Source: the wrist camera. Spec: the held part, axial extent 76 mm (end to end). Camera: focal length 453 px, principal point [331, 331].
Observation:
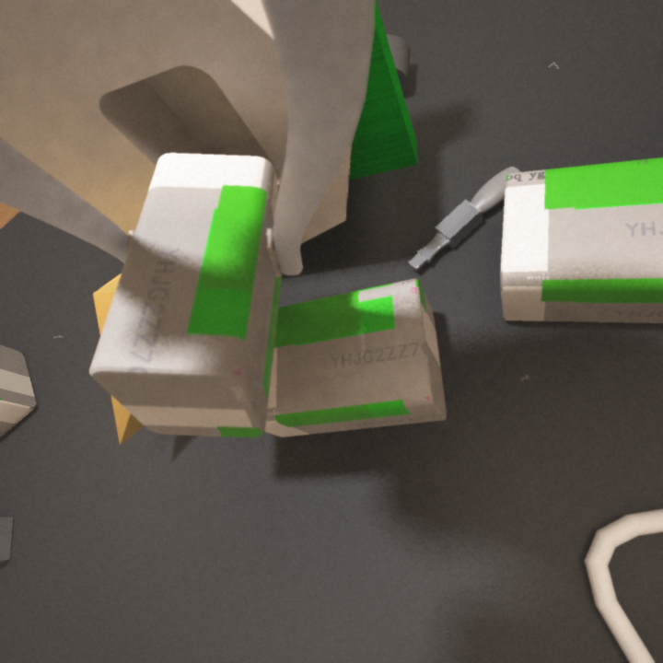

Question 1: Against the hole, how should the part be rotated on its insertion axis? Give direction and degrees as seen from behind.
Anticlockwise 22°
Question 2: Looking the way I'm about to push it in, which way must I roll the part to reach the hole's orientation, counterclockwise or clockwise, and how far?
Counterclockwise, 22°.
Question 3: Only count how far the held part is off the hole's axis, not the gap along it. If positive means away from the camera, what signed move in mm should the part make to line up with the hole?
-9.4 mm
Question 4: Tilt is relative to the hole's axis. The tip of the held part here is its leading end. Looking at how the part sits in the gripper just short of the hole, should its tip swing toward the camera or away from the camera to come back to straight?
Its tip should swing 8° toward the camera.
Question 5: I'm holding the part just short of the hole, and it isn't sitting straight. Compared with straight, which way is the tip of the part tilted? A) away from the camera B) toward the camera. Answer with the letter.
A
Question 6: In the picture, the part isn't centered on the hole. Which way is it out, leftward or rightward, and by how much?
Rightward, 14.1 mm
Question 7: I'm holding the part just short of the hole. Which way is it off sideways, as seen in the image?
Right.
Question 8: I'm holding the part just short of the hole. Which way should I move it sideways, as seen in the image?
Left.
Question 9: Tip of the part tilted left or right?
Right
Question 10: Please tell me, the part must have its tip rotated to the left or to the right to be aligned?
To the left.
